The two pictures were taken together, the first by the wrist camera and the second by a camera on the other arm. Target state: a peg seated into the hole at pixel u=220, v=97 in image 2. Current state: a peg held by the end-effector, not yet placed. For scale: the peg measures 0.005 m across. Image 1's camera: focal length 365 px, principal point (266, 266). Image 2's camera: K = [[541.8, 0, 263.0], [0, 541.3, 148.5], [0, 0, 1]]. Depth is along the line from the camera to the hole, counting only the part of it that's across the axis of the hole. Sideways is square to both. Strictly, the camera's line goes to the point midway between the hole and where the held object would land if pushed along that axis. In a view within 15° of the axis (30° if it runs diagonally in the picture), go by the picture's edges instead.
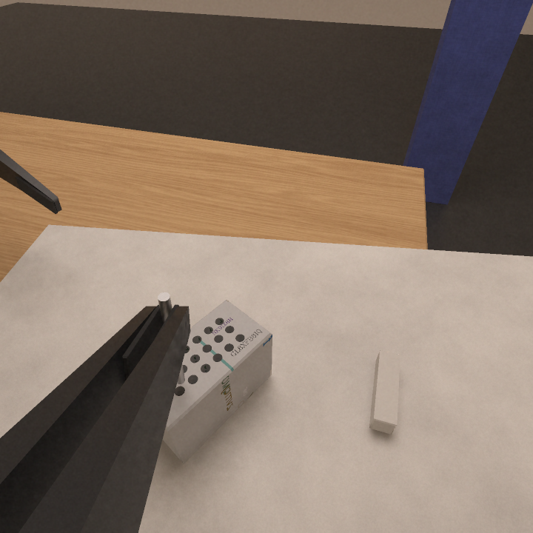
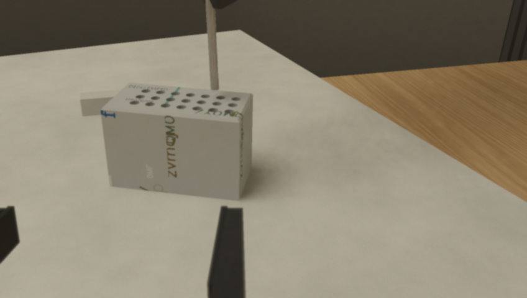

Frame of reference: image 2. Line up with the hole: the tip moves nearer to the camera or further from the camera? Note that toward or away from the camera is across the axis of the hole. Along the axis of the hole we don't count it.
further
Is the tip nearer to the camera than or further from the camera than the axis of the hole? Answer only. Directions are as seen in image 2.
nearer
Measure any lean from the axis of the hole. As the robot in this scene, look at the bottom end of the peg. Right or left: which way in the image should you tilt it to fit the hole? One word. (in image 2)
left
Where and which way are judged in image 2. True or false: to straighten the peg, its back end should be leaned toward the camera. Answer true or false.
true
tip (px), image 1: (180, 380)
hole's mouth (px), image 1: (179, 391)
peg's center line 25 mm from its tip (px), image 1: (175, 355)
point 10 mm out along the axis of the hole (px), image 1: (176, 382)
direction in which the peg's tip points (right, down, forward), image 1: [-0.07, 0.71, 0.70]
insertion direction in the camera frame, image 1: [0.00, 0.71, 0.71]
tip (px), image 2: (214, 89)
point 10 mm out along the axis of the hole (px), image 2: (220, 81)
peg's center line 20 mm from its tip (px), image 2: (213, 55)
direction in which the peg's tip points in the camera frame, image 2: [0.01, 0.91, 0.42]
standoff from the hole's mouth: 6 mm
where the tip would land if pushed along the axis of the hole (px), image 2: (215, 98)
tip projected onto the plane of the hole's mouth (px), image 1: (182, 385)
